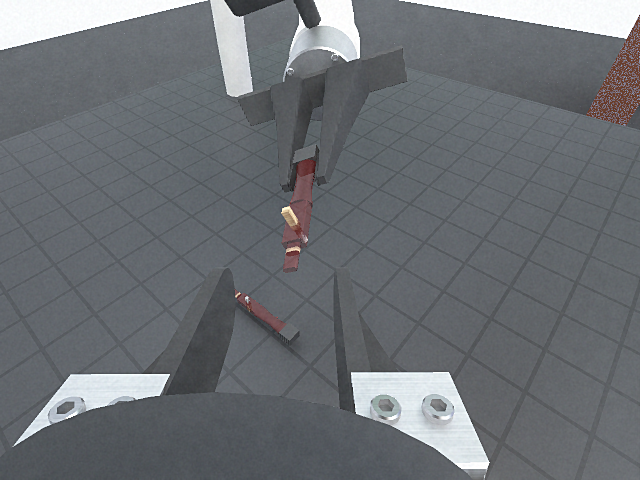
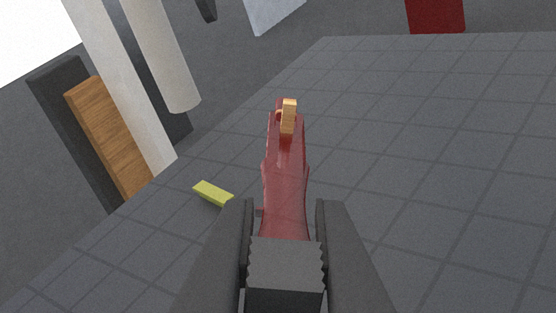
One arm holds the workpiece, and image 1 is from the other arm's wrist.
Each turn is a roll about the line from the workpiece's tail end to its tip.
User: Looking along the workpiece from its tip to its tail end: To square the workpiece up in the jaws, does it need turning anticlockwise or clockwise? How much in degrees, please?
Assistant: 5 degrees clockwise
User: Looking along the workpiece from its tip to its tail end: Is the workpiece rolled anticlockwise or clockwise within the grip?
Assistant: Anticlockwise
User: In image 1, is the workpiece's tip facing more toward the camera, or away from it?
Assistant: Toward
